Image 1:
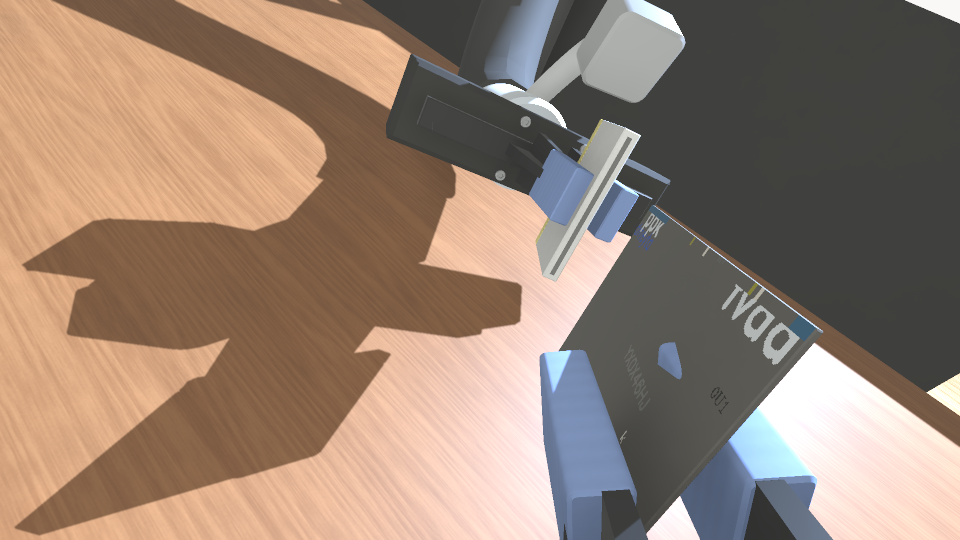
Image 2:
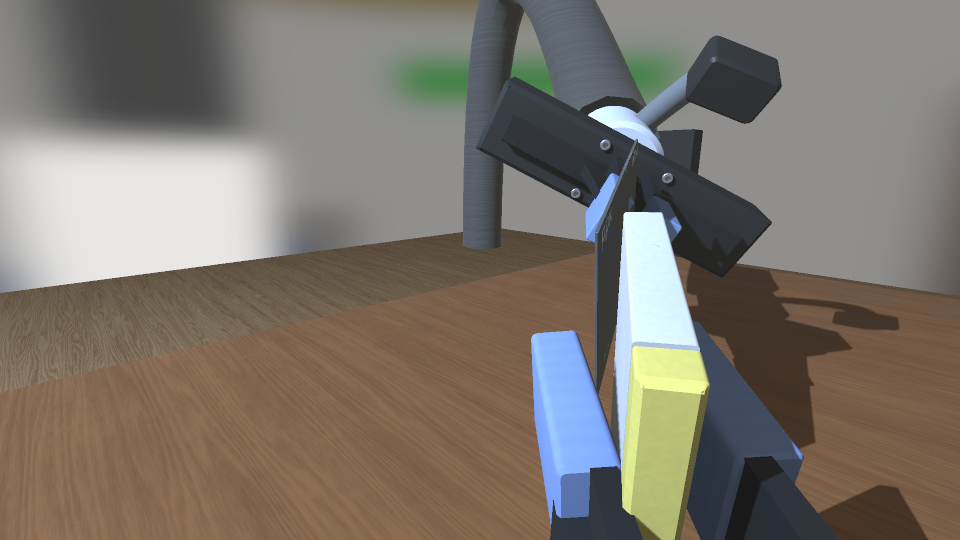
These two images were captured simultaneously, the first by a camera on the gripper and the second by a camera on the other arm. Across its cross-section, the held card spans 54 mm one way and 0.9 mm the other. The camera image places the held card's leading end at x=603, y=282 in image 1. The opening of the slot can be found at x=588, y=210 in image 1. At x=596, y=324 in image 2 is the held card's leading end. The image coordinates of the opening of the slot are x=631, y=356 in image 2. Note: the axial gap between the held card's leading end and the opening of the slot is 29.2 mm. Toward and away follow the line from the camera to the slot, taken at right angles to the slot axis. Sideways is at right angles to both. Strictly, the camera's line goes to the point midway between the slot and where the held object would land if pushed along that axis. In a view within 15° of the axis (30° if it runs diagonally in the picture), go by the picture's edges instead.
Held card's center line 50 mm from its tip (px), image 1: x=627, y=361
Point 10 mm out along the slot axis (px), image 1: x=593, y=218
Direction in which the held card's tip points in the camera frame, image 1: [0.16, -0.29, 0.94]
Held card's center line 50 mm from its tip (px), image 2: x=622, y=242
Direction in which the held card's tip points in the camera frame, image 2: [-0.39, 0.49, -0.78]
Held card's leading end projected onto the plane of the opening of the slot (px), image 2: x=591, y=403
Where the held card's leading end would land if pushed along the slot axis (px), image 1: x=586, y=250
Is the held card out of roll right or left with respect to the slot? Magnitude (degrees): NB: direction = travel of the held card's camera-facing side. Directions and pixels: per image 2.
Left, 1°
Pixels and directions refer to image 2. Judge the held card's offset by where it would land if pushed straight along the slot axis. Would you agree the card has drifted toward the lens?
No
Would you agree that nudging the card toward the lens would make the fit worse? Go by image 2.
No
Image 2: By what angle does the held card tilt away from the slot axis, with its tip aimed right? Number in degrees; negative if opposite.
-9
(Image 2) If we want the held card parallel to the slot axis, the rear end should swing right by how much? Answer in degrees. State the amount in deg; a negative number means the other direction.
-9
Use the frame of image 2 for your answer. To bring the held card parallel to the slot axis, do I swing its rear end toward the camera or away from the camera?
Away
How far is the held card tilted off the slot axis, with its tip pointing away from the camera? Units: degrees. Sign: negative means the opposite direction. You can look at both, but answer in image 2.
2
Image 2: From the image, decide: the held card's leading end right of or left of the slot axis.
Left
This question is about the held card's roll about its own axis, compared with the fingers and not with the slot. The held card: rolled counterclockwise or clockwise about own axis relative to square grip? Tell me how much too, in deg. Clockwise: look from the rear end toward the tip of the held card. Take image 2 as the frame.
Clockwise, 32°
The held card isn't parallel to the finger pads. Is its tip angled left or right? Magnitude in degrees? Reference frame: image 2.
Left, 8°
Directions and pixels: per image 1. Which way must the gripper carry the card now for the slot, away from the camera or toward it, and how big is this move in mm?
Toward the camera, 13.0 mm.
